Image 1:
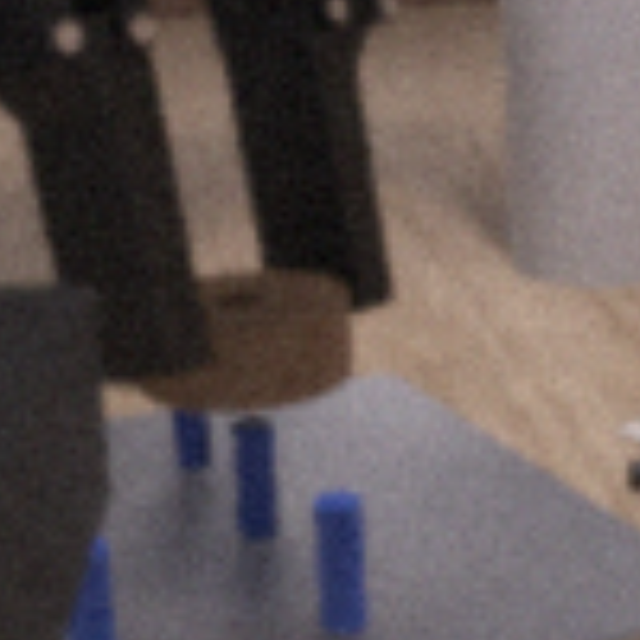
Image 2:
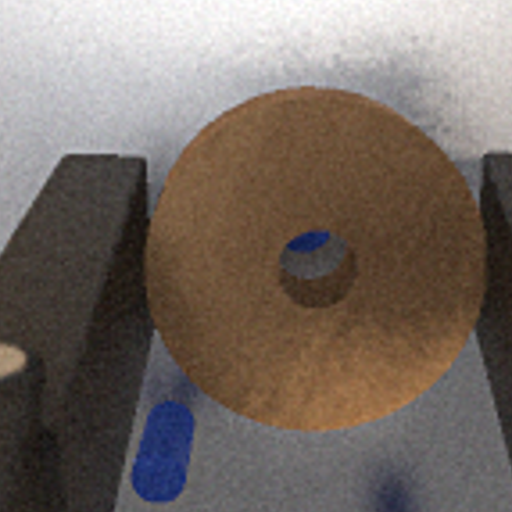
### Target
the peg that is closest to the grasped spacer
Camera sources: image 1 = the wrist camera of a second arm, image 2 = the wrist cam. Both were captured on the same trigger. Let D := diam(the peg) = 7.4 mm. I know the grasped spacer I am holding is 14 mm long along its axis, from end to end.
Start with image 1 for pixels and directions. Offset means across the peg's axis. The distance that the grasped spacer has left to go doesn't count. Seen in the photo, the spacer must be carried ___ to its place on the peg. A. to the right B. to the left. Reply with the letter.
A
